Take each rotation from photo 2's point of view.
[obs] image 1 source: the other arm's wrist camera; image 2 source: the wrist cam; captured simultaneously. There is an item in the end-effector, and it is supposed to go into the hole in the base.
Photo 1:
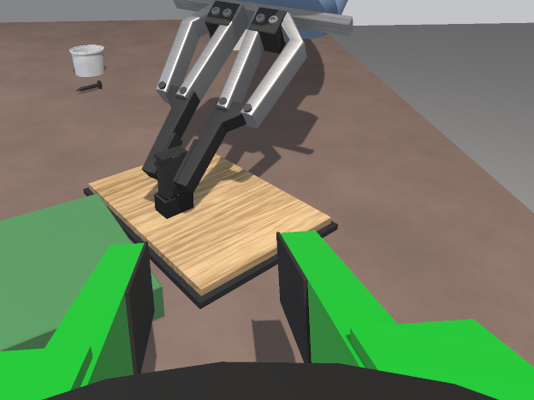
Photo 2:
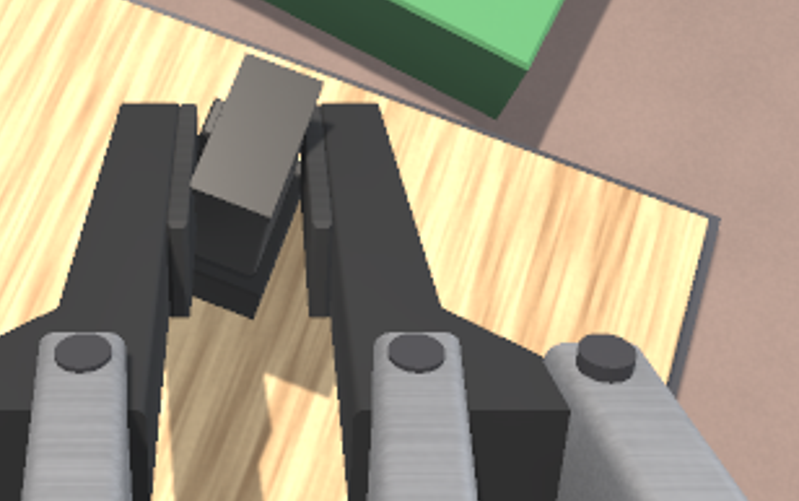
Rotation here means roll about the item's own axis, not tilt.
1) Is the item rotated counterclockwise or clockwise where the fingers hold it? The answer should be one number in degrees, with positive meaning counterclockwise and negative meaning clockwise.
-21
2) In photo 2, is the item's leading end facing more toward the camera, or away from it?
away
